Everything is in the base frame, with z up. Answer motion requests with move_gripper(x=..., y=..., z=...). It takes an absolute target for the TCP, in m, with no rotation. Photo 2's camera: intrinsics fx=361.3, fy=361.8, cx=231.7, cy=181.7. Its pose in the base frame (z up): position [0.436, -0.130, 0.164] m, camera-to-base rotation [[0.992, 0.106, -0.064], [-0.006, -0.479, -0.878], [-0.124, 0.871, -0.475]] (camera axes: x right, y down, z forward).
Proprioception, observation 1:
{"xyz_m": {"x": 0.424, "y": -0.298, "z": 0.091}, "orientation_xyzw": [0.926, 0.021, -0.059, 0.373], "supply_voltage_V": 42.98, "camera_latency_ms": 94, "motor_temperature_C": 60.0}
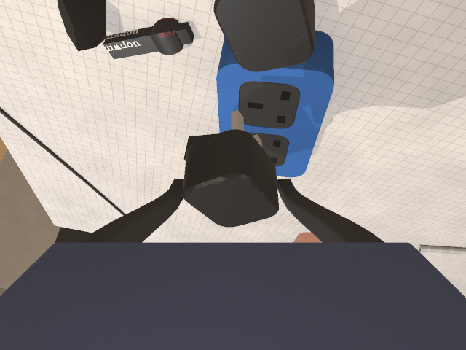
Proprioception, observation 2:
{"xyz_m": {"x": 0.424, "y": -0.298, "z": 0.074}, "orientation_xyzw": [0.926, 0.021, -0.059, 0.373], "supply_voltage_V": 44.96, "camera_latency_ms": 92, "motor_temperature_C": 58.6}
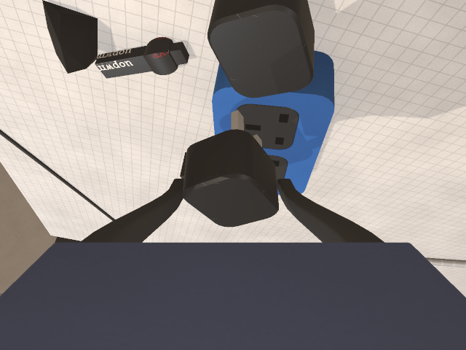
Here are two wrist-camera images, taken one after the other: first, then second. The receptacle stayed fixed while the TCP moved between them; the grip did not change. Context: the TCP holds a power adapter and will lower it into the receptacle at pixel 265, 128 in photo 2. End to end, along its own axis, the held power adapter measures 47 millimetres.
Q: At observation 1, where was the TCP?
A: {"x": 0.424, "y": -0.298, "z": 0.091}

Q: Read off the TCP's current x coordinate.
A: 0.424 m

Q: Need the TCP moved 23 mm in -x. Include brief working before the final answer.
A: Now at {"x": 0.424, "y": -0.298, "z": 0.074}
Move by {"x": -0.023, "y": 0.000, "z": 0.000}
x: 0.424 - 0.023 = 0.401
y: -0.298 + 0.000 = -0.298
z: 0.074 + 0.000 = 0.074
So: move_gripper(x=0.401, y=-0.298, z=0.074)
